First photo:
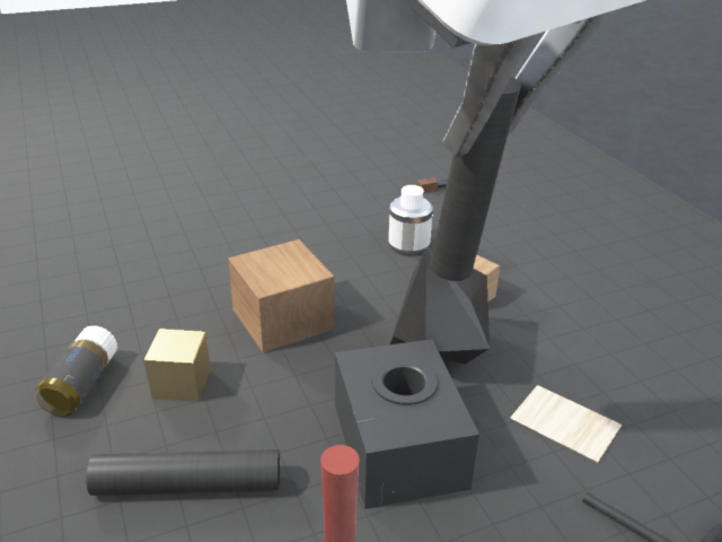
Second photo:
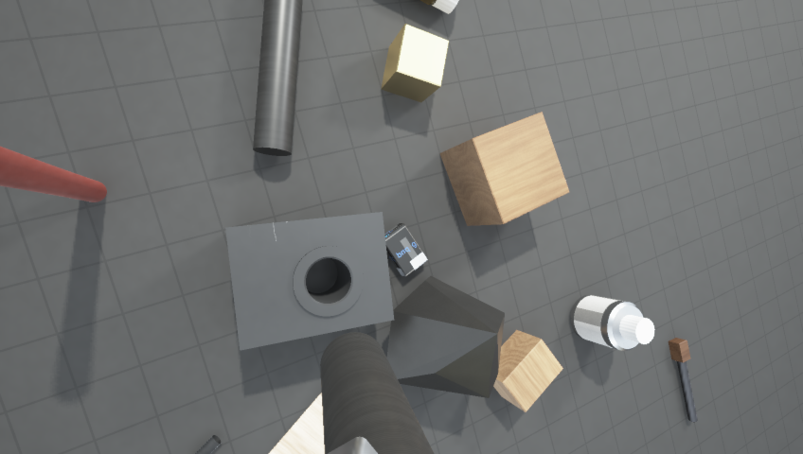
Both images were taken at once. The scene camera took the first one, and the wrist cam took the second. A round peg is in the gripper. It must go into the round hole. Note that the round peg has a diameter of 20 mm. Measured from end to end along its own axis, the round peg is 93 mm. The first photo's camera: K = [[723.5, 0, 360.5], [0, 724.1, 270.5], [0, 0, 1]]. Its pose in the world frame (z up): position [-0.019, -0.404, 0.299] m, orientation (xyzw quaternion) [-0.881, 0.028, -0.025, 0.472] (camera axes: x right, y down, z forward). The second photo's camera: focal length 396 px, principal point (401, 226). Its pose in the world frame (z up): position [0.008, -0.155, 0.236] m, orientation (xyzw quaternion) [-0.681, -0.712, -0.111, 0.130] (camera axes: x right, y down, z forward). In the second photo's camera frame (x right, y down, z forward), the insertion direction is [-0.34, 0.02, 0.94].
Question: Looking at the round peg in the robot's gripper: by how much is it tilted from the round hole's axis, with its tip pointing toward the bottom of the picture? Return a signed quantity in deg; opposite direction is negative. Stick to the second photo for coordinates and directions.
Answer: -4

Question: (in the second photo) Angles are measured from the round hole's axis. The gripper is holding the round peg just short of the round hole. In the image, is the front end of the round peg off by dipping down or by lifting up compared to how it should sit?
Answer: up

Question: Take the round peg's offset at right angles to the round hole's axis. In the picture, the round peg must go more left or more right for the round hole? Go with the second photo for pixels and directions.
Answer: More right

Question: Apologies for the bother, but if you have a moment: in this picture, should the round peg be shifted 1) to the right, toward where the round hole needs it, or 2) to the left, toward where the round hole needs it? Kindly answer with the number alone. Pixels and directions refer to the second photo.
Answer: 1

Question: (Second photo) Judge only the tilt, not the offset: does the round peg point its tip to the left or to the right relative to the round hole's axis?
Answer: Right

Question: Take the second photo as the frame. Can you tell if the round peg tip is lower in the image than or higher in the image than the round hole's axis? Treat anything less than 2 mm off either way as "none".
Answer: Lower

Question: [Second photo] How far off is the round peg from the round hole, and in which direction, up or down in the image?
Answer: 17.6 mm down
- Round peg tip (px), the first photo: (451, 267)
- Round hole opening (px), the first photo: (404, 379)
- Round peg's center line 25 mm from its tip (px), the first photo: (461, 224)
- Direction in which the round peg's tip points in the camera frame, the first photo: [-0.10, 0.76, 0.64]
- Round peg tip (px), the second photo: (353, 364)
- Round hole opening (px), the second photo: (329, 281)
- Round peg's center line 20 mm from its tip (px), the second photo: (360, 393)
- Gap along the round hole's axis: 72.4 mm
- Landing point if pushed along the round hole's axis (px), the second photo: (319, 318)
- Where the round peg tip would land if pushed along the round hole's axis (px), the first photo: (439, 383)
